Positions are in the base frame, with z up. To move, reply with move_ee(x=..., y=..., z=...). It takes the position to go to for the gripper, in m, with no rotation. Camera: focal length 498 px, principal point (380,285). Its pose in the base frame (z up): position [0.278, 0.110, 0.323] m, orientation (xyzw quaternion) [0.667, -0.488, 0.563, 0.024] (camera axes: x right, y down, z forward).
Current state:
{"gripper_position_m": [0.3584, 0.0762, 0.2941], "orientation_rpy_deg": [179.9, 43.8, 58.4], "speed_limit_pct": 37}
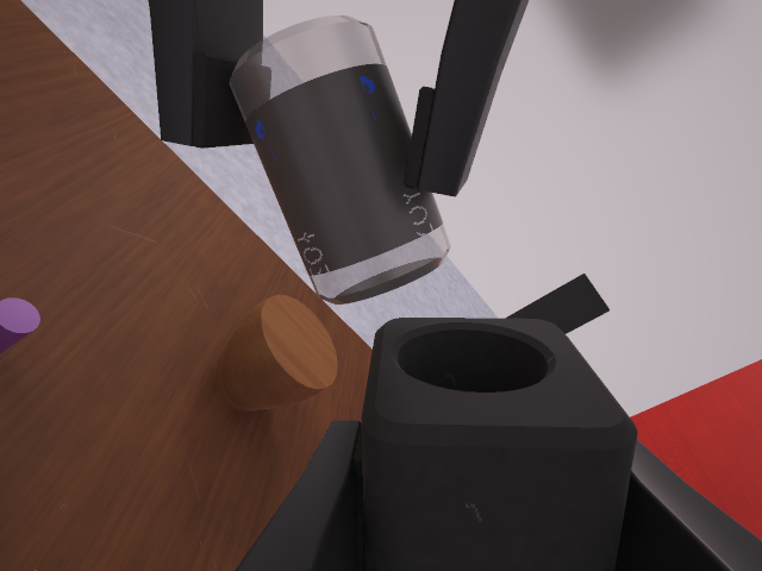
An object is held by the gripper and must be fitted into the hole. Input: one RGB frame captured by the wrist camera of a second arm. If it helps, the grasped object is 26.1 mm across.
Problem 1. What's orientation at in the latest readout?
[179.9, 43.8, 58.4]
